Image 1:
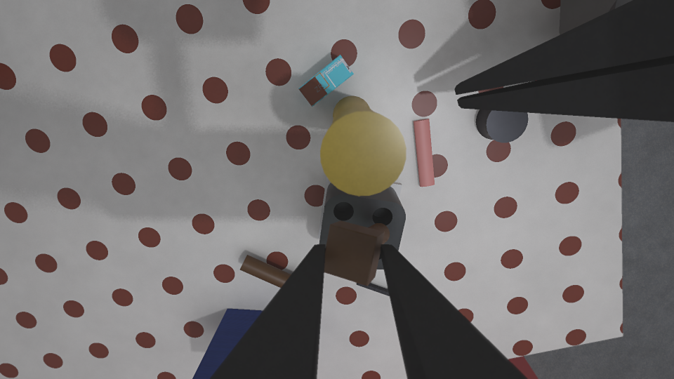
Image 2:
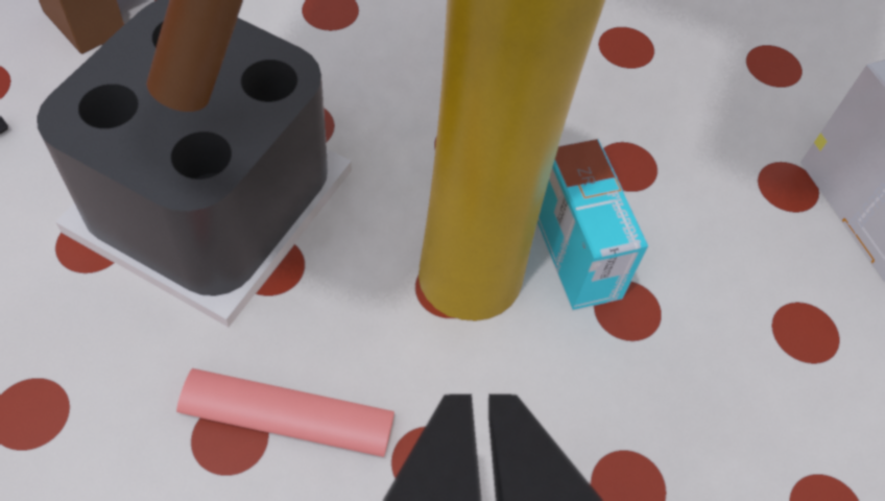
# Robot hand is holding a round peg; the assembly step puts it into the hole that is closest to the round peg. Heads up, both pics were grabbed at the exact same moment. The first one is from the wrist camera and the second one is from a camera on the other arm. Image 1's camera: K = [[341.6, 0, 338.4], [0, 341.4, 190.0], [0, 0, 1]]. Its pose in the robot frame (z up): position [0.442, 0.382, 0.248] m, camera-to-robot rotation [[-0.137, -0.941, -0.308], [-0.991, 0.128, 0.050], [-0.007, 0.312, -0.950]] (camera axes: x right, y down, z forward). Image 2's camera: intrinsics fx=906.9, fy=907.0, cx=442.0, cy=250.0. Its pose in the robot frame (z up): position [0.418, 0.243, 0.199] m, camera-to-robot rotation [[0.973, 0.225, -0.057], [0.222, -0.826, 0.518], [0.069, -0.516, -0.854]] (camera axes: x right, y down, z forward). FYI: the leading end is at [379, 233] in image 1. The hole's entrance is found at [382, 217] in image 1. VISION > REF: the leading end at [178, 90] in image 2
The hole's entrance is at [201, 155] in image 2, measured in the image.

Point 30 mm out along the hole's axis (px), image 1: [387, 234]
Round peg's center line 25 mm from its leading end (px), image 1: [370, 239]
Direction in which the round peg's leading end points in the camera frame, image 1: [0.33, -0.04, 0.94]
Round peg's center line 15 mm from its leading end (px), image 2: [194, 39]
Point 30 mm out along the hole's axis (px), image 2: [179, 71]
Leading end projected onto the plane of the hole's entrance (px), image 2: [191, 136]
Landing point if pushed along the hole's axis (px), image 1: [376, 223]

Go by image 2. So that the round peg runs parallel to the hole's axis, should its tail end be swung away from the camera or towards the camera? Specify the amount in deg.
5.3 degrees towards

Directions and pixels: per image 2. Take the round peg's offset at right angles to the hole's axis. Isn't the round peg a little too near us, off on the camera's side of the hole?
No

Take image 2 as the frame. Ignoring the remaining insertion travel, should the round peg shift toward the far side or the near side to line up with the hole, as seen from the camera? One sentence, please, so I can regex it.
It should shift toward the near side.

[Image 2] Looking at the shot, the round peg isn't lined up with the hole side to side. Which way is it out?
Left

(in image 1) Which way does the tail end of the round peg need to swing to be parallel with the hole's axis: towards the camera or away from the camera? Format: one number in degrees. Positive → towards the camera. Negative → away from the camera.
-20.6

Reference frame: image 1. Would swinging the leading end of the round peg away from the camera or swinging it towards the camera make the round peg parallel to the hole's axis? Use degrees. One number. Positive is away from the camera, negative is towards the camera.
-20.6

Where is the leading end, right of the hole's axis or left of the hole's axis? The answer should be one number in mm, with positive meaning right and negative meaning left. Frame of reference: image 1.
-5.2

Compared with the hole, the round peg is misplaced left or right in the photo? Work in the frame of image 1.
Left
